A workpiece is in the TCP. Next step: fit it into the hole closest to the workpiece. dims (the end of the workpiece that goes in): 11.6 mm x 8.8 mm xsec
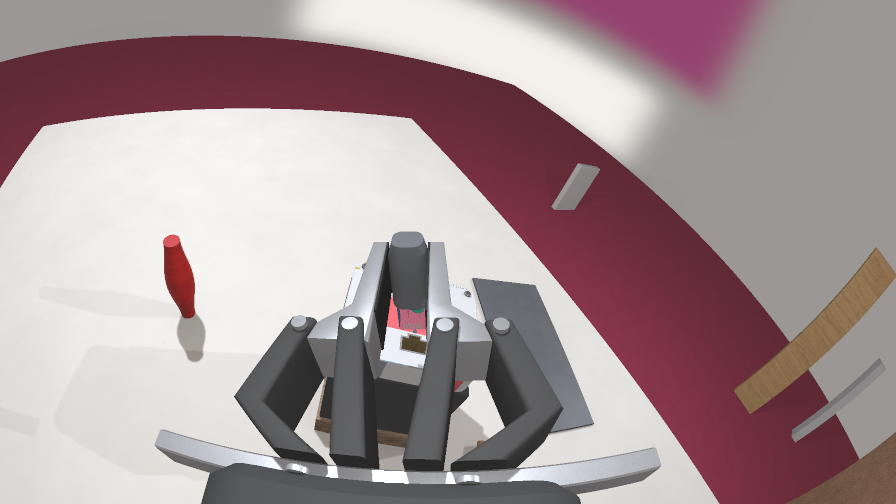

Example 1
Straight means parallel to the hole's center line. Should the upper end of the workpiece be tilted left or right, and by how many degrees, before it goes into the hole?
Right, 20 degrees
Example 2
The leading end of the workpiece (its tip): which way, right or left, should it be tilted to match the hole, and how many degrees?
Left, 20°
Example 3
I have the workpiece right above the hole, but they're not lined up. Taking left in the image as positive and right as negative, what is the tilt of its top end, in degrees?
20°
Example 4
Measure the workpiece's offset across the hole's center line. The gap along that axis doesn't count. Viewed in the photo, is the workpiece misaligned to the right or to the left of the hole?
Left
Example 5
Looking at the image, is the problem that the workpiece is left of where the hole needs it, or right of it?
It's left of it.
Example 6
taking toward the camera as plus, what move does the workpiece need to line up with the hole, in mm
-6.2 mm
